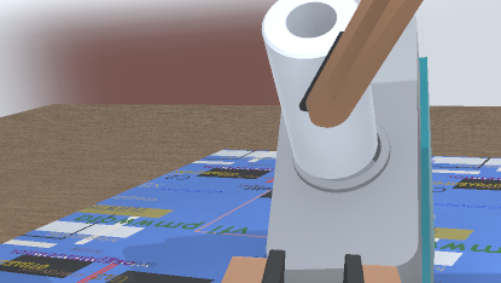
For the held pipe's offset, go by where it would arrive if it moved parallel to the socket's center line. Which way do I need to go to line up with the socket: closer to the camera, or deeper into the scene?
Deeper into the scene.
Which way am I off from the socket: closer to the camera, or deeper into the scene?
Closer to the camera.
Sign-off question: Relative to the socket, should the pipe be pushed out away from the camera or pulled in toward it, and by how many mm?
Out away from the camera, 8.3 mm
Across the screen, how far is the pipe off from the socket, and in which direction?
1.5 mm to the left
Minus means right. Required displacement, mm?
-1.5 mm
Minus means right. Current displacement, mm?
1.5 mm
